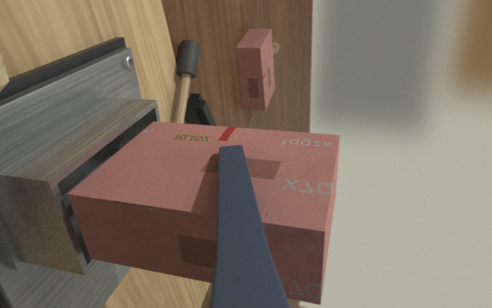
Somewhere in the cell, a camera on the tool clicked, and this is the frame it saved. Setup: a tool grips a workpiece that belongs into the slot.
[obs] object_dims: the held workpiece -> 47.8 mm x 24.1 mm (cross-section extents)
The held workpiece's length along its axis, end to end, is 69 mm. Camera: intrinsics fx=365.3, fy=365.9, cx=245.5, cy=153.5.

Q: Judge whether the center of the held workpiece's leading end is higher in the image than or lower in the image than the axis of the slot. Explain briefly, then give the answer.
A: Leading end at (125, 182), slot at (124, 177)
Gap along the axis ≈ 2.0 mm
Pushed straight in, it lands at (120, 181)
Its miss has a component of 5.3 px down in the image
Scale that way ≈ 2.91 px/mm
Offset = 5.3 / 2.91 = 1.8 mm
Answer: lower
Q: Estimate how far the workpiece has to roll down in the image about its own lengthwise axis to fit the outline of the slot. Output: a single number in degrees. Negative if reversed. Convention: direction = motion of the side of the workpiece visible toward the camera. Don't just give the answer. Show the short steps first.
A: Across its leading end, its midline runs from (117, 151) to (132, 210)
Matched to the slot, that would run from (117, 151) to (132, 210)
So it's rolled about 0°
Answer: 0
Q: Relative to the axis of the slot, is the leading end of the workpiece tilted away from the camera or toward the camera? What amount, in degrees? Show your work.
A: If it were straight, the workpiece would be seen about 56° from end-on
It's seen about 56° from end-on
Its back end leans 56 - 56 = 0°
Answer: 0°
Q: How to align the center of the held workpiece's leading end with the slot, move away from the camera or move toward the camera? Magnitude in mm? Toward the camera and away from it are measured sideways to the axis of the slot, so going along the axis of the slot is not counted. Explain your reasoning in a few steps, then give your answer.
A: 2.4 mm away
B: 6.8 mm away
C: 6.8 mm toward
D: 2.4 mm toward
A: Leading end at (125, 182), slot at (124, 177)
Gap along the axis ≈ 2.0 mm
Pushed straight in, it lands at (120, 181)
Its miss has a component of 4.0 px toward the camera
Scale that way ≈ 1.69 px/mm
Offset = 4.0 / 1.69 = 2.4 mm
Answer: A
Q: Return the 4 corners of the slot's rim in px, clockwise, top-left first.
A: (56, 183), (154, 107), (167, 172), (87, 264)
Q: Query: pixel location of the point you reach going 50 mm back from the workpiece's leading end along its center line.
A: (267, 200)
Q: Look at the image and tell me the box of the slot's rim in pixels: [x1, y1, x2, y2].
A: [56, 107, 167, 264]
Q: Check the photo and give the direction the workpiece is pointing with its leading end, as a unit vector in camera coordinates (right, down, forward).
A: [-0.96, -0.09, 0.27]
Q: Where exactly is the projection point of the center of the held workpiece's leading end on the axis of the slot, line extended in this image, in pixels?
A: (129, 177)
